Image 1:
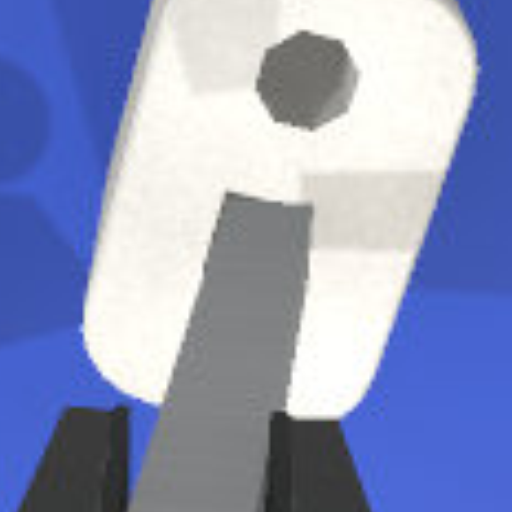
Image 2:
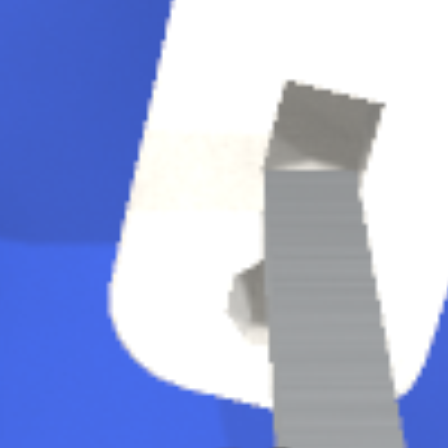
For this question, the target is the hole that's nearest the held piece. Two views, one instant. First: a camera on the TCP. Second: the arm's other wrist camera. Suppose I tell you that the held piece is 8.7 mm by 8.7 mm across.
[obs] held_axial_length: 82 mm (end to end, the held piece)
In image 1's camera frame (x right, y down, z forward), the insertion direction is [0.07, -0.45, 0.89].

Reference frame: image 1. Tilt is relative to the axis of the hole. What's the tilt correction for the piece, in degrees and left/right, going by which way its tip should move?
6° left

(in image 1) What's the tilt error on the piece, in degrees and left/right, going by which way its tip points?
6° right

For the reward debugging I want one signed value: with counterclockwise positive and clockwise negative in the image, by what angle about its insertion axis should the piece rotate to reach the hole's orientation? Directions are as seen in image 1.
-13°

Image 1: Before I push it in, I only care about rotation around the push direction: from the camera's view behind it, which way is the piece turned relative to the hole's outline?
Counterclockwise

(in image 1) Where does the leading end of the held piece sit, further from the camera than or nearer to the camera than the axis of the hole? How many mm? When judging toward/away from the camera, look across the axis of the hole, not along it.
nearer, 3.8 mm

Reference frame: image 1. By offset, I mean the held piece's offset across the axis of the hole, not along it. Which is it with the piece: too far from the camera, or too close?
Too close to the camera, 3.8 mm.

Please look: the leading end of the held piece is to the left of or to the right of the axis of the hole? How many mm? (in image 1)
right, 1.1 mm

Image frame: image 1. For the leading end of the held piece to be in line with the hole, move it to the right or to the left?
left

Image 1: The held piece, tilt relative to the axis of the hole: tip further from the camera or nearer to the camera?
further

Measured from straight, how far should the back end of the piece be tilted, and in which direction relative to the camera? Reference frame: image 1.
2°, away from the camera

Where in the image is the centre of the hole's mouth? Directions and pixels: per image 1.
[257, 242]

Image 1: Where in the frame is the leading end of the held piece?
[267, 241]

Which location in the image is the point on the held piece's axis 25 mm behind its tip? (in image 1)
[245, 335]

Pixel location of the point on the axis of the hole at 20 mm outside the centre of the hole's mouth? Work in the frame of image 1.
[260, 318]

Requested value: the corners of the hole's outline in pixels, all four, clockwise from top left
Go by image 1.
[225, 190], [315, 212], [288, 293], [201, 271]

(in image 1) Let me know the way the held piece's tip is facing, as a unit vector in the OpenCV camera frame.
[0.17, -0.42, 0.89]

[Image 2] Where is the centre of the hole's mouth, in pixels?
[322, 138]

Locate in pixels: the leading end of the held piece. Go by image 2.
[309, 212]

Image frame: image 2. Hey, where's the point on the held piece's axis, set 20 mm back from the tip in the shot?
[320, 312]

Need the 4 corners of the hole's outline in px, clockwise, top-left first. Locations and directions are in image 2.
[285, 79], [385, 104], [358, 196], [261, 172]

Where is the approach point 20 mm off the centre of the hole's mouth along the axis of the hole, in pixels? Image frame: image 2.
[311, 221]

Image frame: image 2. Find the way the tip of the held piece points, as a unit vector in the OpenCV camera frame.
[-0.02, -0.52, 0.85]

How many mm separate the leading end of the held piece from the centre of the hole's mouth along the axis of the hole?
9.2 mm

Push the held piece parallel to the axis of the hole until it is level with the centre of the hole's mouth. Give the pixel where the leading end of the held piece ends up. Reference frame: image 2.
[314, 175]

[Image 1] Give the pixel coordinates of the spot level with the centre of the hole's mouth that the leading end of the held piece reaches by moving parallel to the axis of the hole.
[266, 209]

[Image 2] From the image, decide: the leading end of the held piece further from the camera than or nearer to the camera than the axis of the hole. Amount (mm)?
further, 3.9 mm
